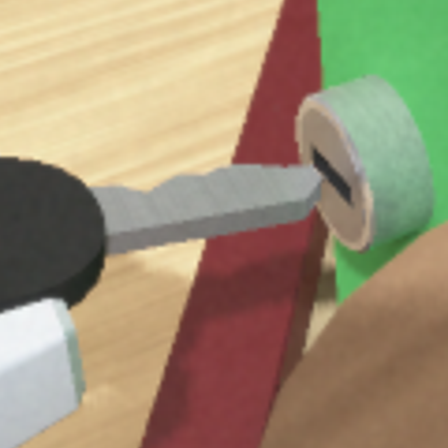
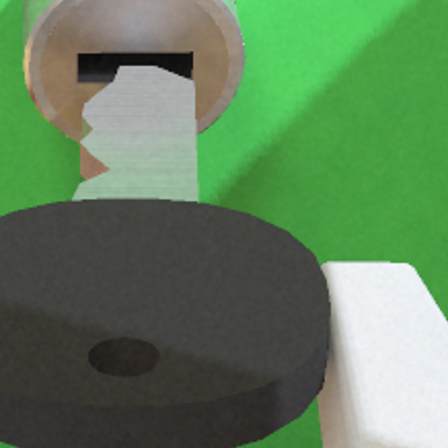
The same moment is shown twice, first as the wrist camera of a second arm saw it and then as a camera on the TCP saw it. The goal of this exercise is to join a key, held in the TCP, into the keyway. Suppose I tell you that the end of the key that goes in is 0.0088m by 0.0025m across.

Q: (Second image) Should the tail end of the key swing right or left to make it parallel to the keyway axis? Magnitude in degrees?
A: right, 3 degrees
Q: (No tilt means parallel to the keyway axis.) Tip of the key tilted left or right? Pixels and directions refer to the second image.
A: Right
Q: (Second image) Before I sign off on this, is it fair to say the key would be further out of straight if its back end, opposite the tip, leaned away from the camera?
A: No
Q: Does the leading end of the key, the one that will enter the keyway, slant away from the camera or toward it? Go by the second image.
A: away
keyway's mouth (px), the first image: (331, 175)
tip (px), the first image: (316, 181)
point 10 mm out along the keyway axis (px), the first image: (245, 208)
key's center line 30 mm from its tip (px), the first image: (27, 232)
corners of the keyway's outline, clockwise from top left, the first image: (311, 142), (351, 187), (352, 208), (313, 163)
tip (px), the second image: (137, 80)
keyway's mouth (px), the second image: (135, 67)
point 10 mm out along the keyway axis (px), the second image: (143, 141)
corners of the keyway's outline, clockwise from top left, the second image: (77, 52), (193, 51), (191, 81), (77, 83)
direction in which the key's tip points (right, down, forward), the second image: [0.02, -0.48, 0.88]
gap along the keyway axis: 1.8 mm
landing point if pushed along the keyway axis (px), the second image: (135, 67)
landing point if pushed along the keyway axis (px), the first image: (332, 175)
